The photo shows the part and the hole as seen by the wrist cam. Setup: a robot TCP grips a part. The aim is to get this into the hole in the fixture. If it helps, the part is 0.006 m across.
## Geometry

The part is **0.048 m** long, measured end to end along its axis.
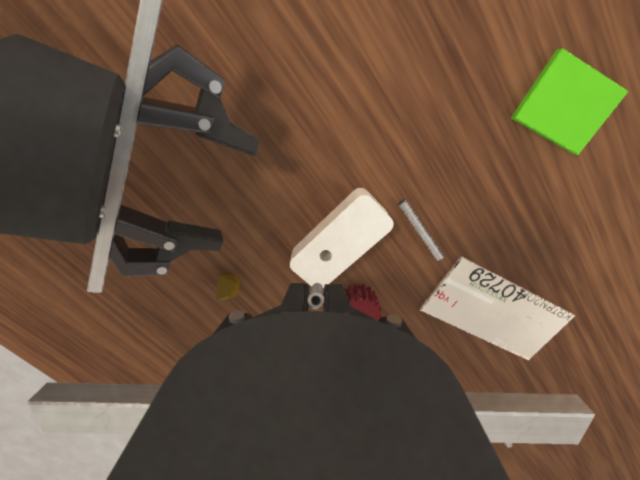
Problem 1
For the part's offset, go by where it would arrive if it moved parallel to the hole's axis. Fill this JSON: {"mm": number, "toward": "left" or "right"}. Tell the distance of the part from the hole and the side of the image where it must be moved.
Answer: {"mm": 4.8, "toward": "right"}
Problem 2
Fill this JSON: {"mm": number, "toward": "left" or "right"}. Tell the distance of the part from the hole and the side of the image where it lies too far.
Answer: {"mm": 4.8, "toward": "left"}
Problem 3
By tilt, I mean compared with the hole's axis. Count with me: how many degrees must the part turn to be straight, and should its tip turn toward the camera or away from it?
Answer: 28 degrees, toward the camera.
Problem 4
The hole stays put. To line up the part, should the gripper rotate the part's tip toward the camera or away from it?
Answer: Rotate the tip 28° toward the camera.
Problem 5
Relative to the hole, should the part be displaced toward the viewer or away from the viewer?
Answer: Toward the viewer
